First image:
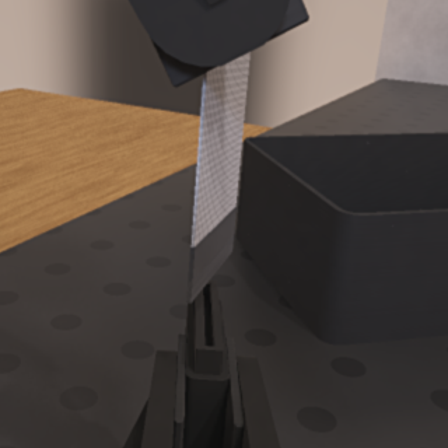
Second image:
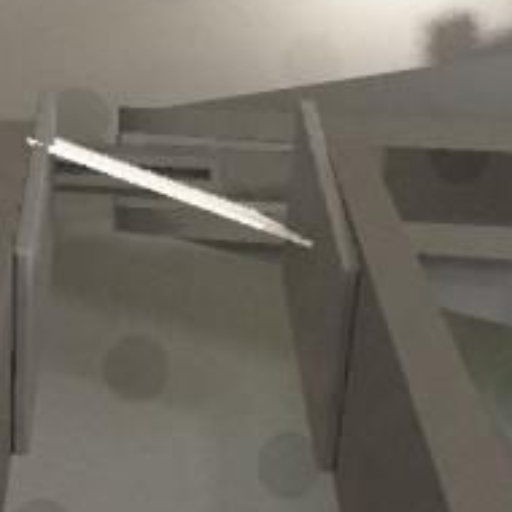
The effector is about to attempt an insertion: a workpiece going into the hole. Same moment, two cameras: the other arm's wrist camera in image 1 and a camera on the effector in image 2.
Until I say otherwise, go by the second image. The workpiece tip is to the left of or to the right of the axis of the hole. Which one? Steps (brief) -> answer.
Tip at (151, 174), hole at (110, 169)
Gap along the axis ≈ 10.4 mm
Pushed straight in, it lands at (149, 172)
Its miss has a component of 39.7 px to the right
Scale that way ≈ 6.54 px/mm
Offset = 39.7 / 6.54 = 6.1 mm
Answer: Right
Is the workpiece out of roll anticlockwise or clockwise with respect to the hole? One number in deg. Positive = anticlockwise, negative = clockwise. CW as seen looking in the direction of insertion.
-17
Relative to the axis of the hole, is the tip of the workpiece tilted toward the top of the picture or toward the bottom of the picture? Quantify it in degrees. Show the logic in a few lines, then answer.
Tip at (151, 174)
50 mm back along its center line: (168, 190)
If it were straight, that would be at (166, 191)
The difference has a component of 0.4 px toward the top of the picture
At about 10.0 px/mm, that's 0.4 / 10.0 = 0.0 mm
Its back end leans asin(0.0 / 50) = 0° that way
Answer: 0°
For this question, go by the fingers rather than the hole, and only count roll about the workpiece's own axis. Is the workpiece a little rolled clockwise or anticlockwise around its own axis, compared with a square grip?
Clockwise
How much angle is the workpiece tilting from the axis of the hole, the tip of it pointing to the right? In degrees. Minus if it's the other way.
0
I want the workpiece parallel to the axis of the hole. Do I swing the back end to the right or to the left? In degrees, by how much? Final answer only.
0°
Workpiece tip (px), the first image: (212, 274)
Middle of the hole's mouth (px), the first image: (207, 310)
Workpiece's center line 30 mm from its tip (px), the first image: (225, 115)
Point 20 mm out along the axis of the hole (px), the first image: (215, 217)
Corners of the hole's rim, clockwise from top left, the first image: (203, 282), (209, 282), (213, 345), (205, 345)
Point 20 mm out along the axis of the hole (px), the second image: (109, 174)
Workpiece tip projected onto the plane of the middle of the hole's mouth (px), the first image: (208, 323)
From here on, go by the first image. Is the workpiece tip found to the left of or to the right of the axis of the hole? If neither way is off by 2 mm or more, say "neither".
neither
